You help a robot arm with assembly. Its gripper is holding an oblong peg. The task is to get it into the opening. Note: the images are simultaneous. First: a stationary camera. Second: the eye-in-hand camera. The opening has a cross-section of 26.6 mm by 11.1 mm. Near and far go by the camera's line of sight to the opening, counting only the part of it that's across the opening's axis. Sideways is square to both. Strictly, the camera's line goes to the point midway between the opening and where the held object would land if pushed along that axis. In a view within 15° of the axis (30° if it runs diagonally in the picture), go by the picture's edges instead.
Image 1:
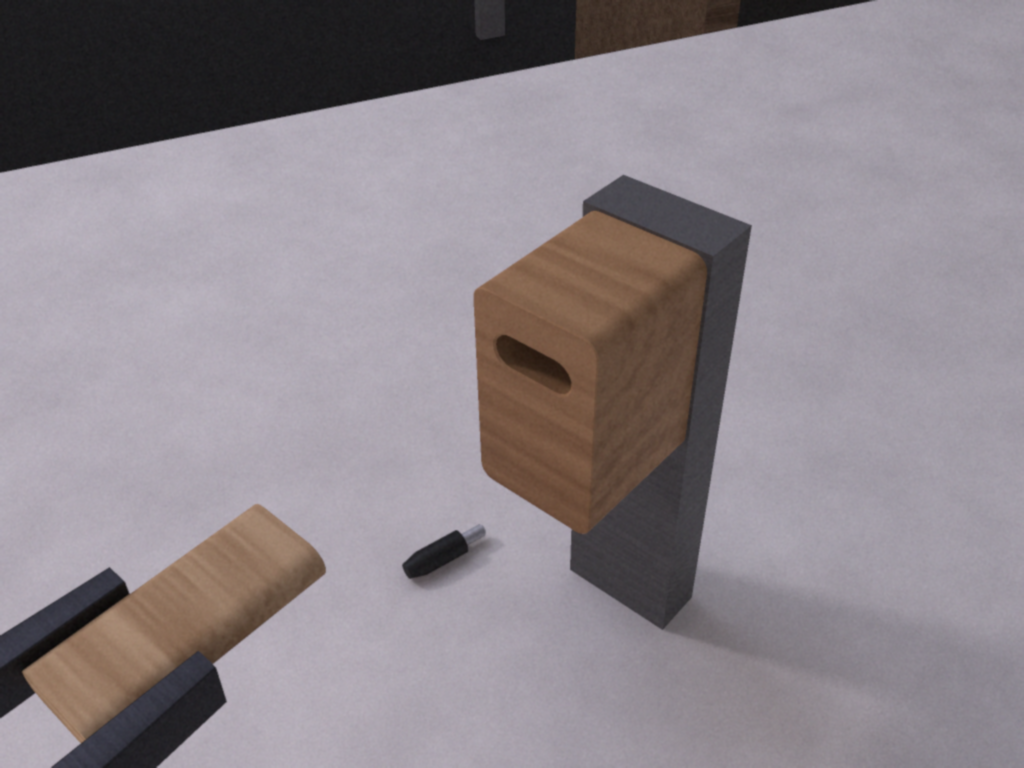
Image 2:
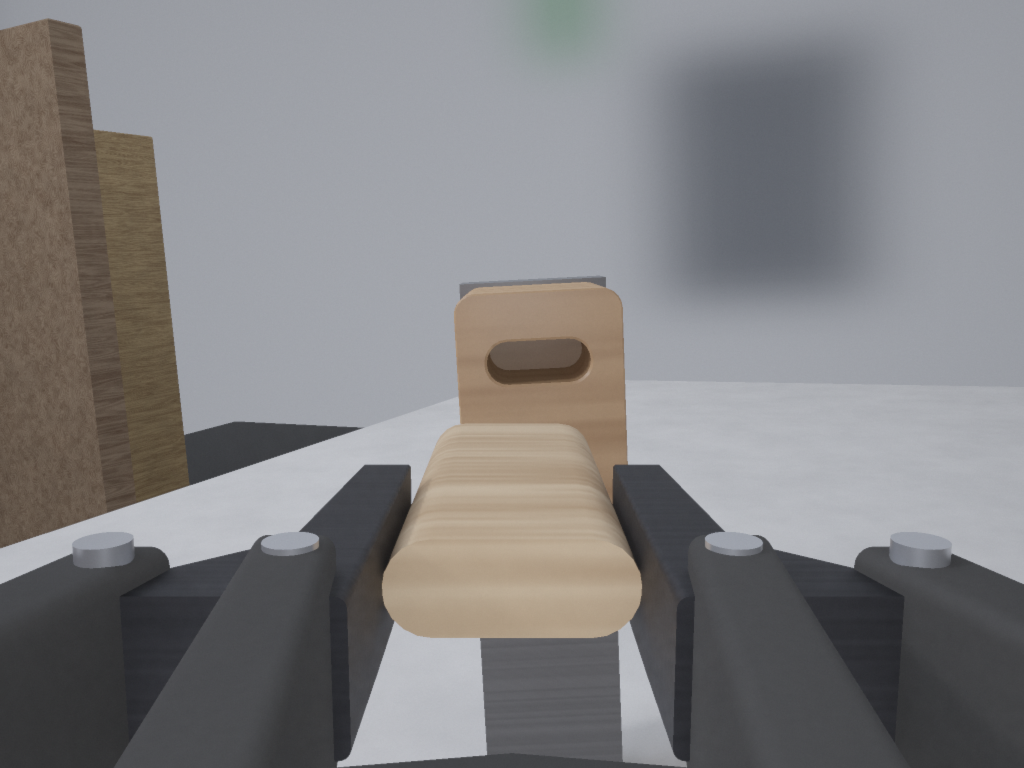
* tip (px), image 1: (289, 538)
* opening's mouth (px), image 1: (531, 365)
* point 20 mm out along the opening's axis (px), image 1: (481, 403)
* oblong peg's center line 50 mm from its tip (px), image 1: (101, 681)
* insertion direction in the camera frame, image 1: [0.65, -0.50, 0.56]
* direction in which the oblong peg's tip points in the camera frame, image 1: [0.65, -0.50, 0.56]
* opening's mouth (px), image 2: (538, 362)
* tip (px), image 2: (511, 453)
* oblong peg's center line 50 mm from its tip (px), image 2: (511, 555)
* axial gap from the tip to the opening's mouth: 79.6 mm
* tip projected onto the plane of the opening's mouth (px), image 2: (511, 384)
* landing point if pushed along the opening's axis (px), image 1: (511, 369)
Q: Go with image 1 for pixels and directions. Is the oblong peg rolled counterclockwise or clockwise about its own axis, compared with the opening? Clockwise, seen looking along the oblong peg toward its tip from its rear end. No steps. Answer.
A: clockwise
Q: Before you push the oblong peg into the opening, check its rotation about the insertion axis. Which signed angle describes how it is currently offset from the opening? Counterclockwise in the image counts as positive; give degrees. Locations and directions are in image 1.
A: -2.9°
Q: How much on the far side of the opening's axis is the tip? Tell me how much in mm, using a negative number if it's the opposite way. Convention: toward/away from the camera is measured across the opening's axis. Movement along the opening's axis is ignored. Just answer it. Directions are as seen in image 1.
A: 8.7
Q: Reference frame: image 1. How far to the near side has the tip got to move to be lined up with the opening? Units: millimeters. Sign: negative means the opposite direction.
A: 8.7
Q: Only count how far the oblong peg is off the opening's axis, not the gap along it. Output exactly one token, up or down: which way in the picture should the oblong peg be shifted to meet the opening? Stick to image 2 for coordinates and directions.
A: up
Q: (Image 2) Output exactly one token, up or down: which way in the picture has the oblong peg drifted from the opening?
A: down
